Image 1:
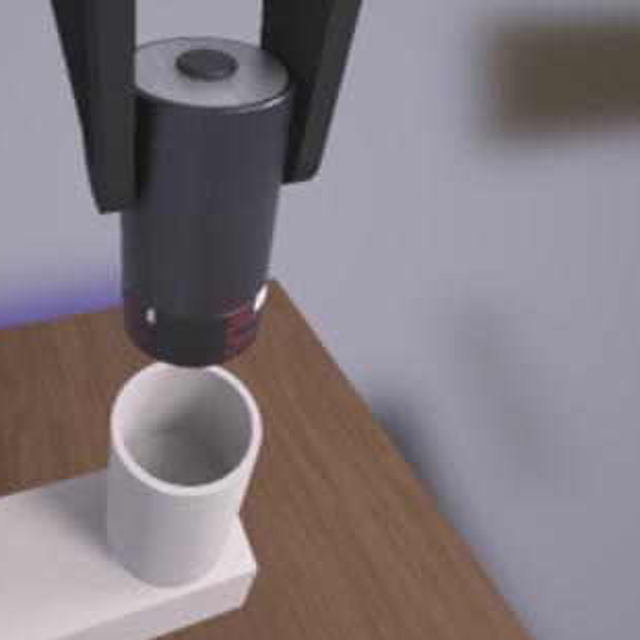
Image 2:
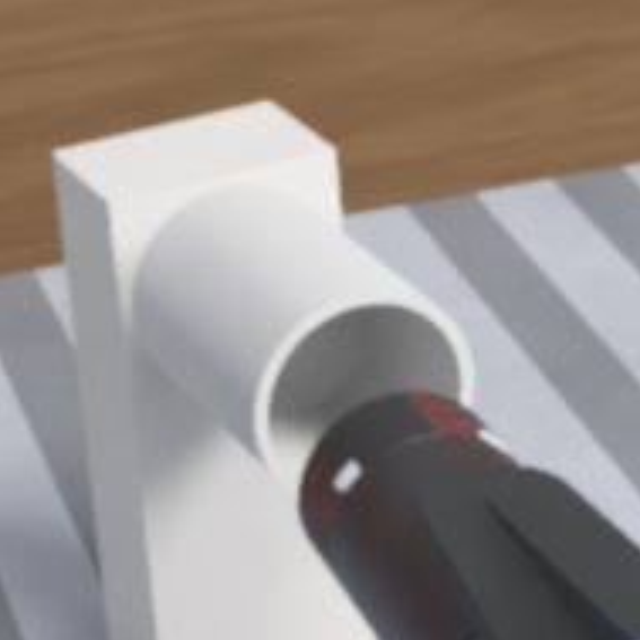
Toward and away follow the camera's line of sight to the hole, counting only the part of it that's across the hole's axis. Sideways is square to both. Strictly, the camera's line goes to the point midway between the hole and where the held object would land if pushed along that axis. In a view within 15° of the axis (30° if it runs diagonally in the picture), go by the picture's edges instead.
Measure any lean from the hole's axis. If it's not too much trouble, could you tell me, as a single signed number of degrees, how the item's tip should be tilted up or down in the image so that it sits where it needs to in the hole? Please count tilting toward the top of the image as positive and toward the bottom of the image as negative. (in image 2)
-6°
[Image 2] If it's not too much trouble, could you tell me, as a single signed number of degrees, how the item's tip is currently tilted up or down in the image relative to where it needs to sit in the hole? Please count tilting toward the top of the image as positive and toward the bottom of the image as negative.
+6°
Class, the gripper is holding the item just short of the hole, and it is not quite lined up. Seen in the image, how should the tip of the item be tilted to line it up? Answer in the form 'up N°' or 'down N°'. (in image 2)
down 6°
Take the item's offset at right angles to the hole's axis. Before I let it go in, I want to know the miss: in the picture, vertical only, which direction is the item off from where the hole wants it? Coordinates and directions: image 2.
Down
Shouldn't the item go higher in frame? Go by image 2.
Yes
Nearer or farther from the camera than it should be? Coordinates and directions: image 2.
nearer
